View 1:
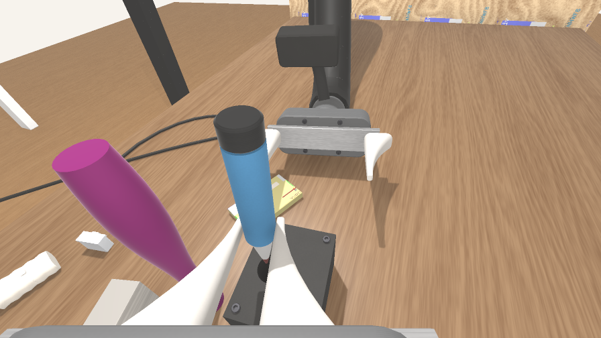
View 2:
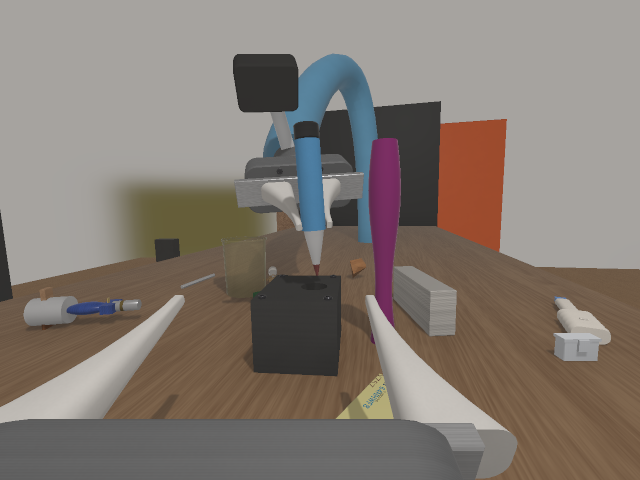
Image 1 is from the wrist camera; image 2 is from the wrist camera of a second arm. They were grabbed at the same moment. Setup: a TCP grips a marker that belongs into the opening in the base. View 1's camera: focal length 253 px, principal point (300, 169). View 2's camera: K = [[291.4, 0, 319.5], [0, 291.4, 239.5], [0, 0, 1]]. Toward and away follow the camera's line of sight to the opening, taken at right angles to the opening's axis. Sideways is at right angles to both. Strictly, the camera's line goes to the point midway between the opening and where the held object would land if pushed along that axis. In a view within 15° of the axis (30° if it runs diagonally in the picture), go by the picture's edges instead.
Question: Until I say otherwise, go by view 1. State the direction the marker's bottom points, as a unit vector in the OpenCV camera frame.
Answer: [0.00, 0.73, 0.68]

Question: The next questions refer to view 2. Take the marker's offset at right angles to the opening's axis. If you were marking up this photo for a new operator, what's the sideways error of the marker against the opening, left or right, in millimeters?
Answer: Right, 2.2 mm

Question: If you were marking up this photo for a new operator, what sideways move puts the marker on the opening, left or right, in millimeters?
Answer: Left, 2.2 mm

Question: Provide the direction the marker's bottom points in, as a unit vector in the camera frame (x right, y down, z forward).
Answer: [0.07, 0.99, 0.15]

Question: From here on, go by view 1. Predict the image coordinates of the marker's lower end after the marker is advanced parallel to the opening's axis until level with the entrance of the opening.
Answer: (268, 268)

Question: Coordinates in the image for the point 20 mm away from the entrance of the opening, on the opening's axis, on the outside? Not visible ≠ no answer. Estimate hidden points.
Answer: (267, 252)

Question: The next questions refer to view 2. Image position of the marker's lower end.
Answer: (317, 275)

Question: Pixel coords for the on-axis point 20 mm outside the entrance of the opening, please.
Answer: (313, 257)

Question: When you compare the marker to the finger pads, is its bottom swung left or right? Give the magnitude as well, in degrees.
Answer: 0°

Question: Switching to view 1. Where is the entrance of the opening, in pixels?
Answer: (271, 268)

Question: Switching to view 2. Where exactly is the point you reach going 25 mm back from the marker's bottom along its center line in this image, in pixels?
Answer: (314, 239)

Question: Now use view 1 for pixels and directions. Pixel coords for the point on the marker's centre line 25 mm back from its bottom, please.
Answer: (262, 239)

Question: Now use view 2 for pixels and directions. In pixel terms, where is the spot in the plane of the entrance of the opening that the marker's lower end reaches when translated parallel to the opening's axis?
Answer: (317, 286)

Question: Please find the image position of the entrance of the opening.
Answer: (314, 286)

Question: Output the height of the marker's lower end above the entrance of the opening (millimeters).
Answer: 7.9

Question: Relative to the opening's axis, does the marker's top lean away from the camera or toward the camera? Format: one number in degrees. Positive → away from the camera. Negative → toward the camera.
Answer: -2

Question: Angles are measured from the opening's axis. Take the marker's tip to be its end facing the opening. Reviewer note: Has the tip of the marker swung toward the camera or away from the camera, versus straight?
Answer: The tip has swung 2° away from the camera.

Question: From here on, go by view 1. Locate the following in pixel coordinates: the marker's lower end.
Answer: (266, 262)

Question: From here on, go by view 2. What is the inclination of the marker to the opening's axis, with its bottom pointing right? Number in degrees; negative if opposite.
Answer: +3

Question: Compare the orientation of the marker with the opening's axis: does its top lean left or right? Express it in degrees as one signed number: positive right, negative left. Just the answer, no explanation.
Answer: -3

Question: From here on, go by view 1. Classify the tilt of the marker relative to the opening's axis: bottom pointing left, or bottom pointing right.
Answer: Left

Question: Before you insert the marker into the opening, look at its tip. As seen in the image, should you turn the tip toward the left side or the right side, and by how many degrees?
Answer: The right side, 4 degrees

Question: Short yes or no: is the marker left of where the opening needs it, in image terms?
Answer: Yes

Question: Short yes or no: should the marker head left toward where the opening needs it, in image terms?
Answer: No
